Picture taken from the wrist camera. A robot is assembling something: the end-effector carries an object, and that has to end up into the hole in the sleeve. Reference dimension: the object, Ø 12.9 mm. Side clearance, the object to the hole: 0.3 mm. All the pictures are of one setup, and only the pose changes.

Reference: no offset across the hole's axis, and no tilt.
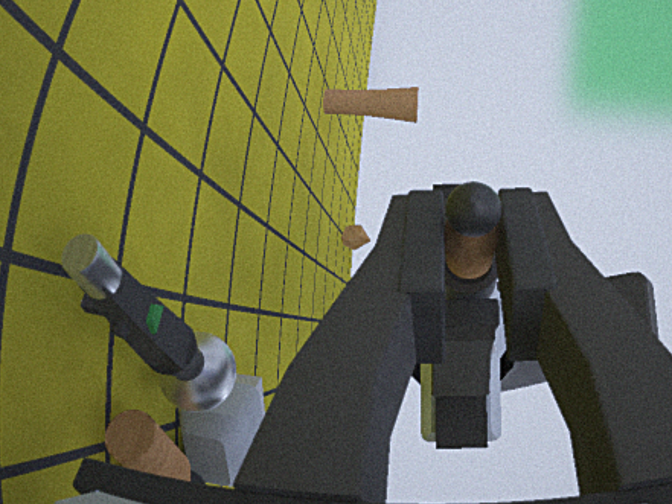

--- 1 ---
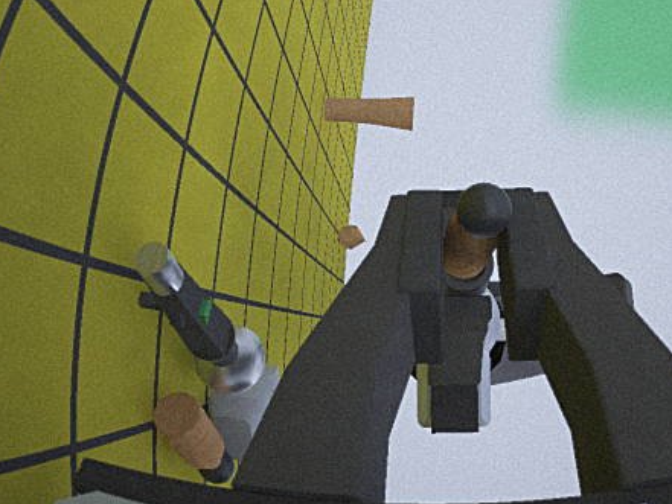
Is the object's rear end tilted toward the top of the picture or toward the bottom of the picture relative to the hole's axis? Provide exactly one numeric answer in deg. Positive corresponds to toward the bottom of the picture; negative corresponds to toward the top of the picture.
0.4
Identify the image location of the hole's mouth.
[465, 263]
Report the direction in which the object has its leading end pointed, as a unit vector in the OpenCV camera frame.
[-0.09, 0.41, 0.91]

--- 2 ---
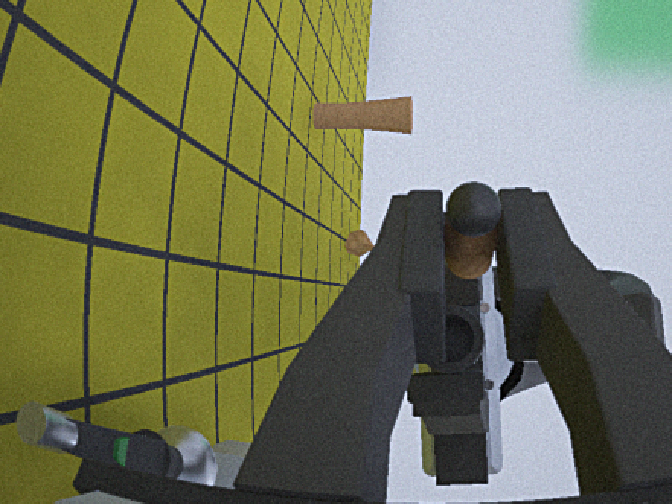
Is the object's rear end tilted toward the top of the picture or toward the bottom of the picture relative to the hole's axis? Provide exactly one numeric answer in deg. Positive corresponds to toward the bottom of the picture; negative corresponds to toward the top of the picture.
-4.0
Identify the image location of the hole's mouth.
[449, 338]
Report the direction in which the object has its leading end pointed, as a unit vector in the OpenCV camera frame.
[0.02, 0.42, 0.91]

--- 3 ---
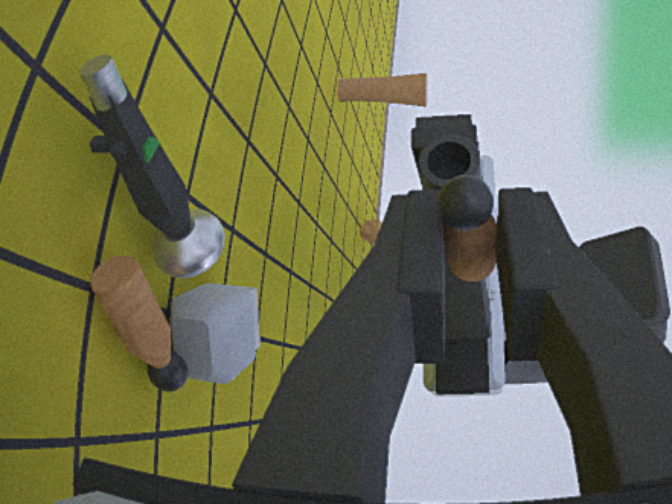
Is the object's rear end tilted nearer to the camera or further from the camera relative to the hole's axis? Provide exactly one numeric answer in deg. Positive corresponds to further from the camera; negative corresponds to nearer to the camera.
-1.3
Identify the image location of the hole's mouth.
[449, 160]
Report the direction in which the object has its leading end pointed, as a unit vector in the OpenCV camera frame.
[0.09, 0.47, 0.88]

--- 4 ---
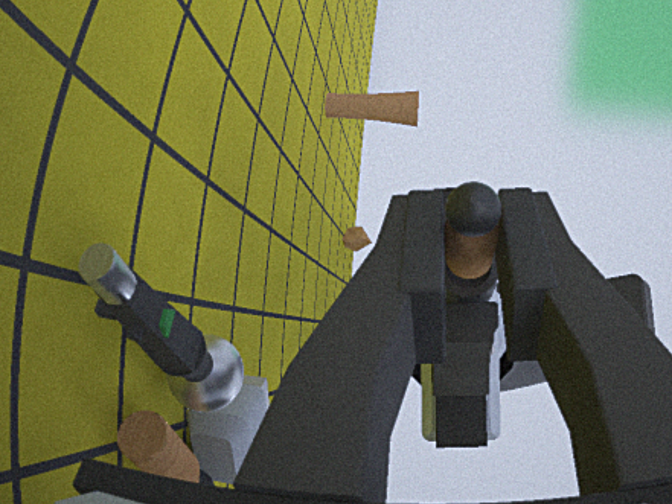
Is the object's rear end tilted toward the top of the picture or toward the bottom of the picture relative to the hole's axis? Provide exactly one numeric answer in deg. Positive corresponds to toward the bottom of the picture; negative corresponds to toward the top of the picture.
0.0
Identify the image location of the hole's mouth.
[468, 266]
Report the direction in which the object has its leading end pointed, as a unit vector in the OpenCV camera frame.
[0.02, 0.42, 0.91]

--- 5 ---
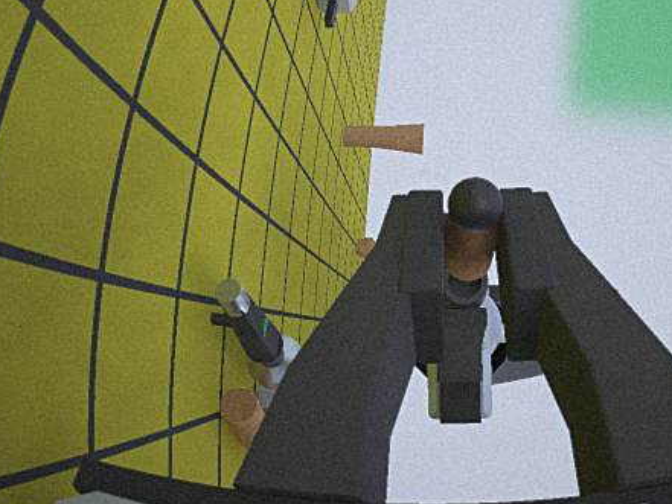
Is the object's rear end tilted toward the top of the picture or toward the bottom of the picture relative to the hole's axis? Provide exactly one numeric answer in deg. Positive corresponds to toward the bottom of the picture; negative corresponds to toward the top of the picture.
-2.7
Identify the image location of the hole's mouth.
[465, 281]
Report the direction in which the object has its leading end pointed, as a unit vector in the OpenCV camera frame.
[0.00, 0.46, 0.89]

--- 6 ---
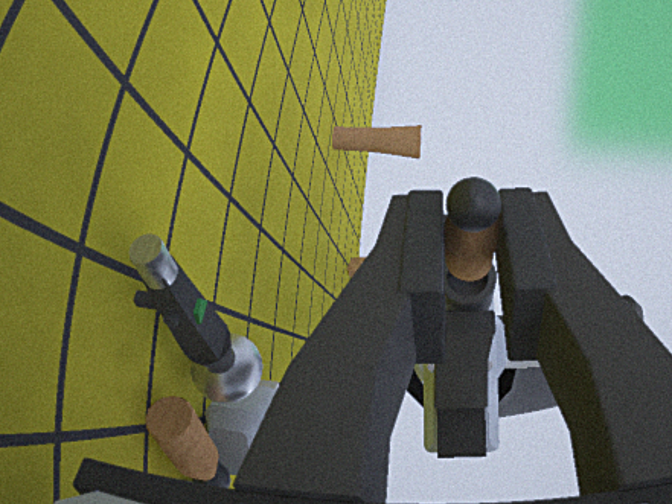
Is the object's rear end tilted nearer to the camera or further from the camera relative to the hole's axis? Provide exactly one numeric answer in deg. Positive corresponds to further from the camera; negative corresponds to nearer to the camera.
-1.7
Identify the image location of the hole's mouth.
[467, 276]
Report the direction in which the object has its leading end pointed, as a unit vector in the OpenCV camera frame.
[0.02, 0.46, 0.89]

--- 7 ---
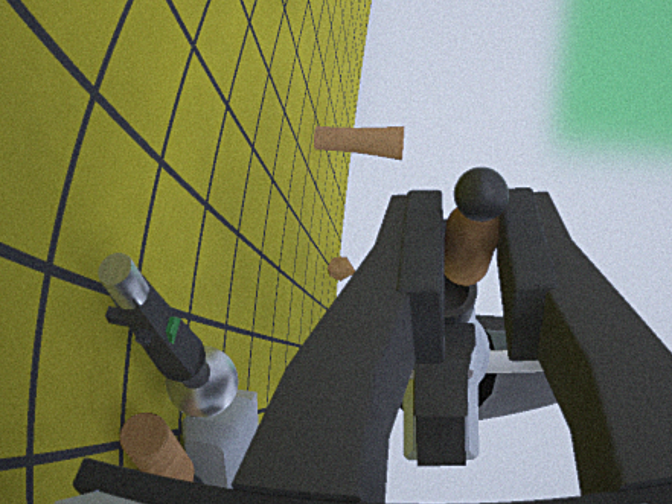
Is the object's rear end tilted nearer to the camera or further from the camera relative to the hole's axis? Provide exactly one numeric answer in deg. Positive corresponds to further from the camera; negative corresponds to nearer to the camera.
5.2
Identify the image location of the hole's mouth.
[447, 289]
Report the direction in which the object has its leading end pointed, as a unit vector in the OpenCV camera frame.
[-0.06, 0.55, 0.83]
